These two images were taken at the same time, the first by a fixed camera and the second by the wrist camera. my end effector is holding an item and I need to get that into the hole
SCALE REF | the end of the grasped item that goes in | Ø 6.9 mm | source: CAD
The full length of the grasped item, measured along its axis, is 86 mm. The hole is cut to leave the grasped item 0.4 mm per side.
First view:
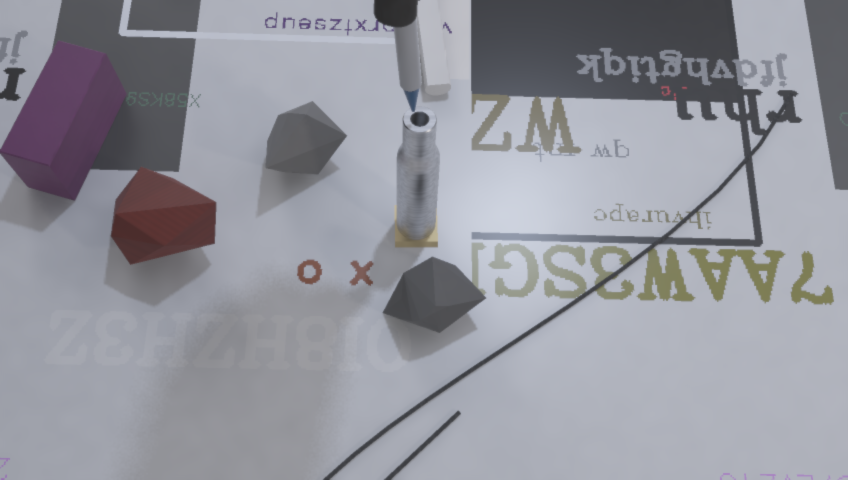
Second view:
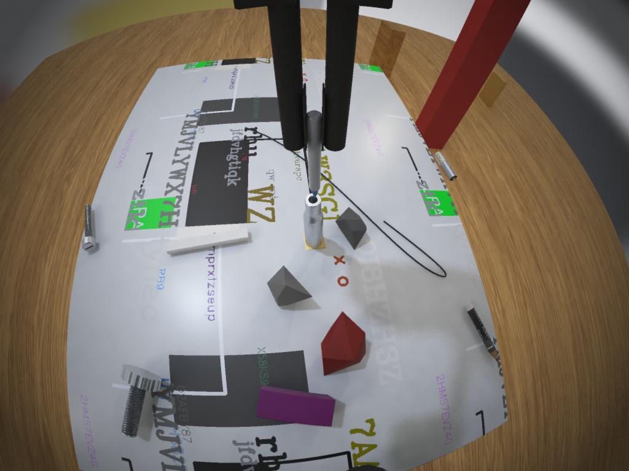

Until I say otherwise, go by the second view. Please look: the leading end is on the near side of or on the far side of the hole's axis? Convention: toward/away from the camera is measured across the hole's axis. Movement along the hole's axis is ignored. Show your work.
The second view: leading end at x=314, y=197, hole at x=313, y=199
The first view: leading end at x=413, y=110, hole at x=419, y=119
Let g be the gap along the axis, d the offset away from the second view's camera, and s the offset to the right in the second view
s ≈ 1.5 mm
In the second view it looks 1.6 mm out along the axis: 0.56 g + 0.83 d - 0.01 s = 1.6
In the first view it looks -2.6 mm across the axis (right is positive): 0.99 d - 0.1 s = -2.6
Solving: g = 6.6 mm, d = -2.5 mm
Answer: Near side
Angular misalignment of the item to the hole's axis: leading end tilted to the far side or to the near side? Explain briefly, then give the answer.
Leading end at x=314, y=197
50 mm back along its center line: x=314, y=157
If it were straight, that would be at x=314, y=153
The difference has a component of 4.4 px to the near side
At about 1.15 px/mm, that's 4.4 / 1.15 = 3.8 mm
Its back end leans asin(3.8 / 50) = 4° that way, so its leading end points to the far side
Answer: Far side
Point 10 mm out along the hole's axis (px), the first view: x=420, y=102
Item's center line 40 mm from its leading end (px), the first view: x=406, y=38
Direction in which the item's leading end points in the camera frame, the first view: [0.05, 0.52, 0.85]
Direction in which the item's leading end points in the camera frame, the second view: [0.01, 0.37, 0.93]
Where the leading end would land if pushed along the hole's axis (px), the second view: x=314, y=202
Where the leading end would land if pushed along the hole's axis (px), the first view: x=413, y=121
